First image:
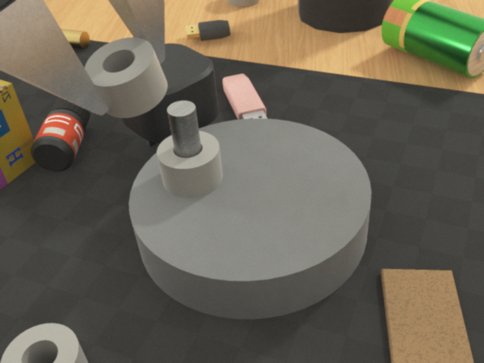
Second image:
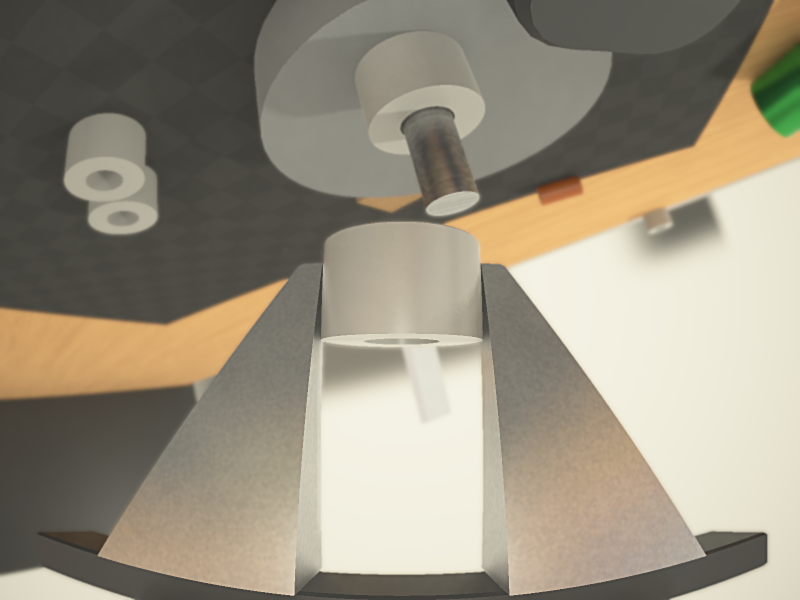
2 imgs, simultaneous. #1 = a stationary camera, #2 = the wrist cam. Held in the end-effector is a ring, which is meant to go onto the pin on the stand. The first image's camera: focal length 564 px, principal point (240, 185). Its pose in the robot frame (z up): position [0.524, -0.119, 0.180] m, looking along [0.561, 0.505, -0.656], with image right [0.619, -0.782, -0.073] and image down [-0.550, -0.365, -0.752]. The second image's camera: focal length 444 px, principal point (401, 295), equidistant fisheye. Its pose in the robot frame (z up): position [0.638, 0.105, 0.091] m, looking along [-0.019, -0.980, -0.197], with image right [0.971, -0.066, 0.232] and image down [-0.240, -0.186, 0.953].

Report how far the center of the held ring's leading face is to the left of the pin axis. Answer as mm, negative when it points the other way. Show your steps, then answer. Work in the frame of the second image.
Leading end at (401, 246), pin at (453, 204)
Gap along the axis ≈ 9.6 mm
Pushed straight on, it lands at (389, 196)
Its miss has a component of 59.2 px to the left
Scale that way ≈ 5.33 px/mm
Offset = 59.2 / 5.33 = 11.1 mm
Answer: 11.1
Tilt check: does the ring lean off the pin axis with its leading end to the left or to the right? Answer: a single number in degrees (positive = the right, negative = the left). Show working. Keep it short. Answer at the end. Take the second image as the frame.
Leading end at (401, 246)
10 mm back along its center line: (401, 305)
If it were straight, that would be at (415, 303)
The difference has a component of 14.1 px to the left
At about 6.08 px/mm, that's 14.1 / 6.08 = 2.3 mm
Its rear end leans asin(2.3 / 10) = 13° that way, so its leading end points to the right
Answer: 13
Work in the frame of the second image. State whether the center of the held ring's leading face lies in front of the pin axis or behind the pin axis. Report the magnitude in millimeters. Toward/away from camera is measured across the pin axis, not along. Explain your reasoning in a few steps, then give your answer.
The second image: leading end at (401, 246), pin at (453, 204)
The first image: leading end at (134, 93), pin at (181, 108)
Let g be the gap along the axis, d the offset away from the second image's camera, and s the offset to the right in the second image
s ≈ -11.1 mm
In the second image it looks 4.4 mm out along the axis: 0.93 g + 0.36 d + 0.02 s = 4.4
In the first image it looks -16.4 mm across the axis (right is positive): 0.73 d + 0.68 s = -16.4
Solving: g = 9.7 mm, d = -12.1 mm
Answer: 12.1 mm in front
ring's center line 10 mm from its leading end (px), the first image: (125, 73)
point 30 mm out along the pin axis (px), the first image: (169, 37)
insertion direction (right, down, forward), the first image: [0.07, 0.75, 0.66]
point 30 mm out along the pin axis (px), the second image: (493, 350)
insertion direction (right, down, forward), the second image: [-0.23, -0.95, 0.20]
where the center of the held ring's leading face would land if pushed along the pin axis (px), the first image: (139, 114)
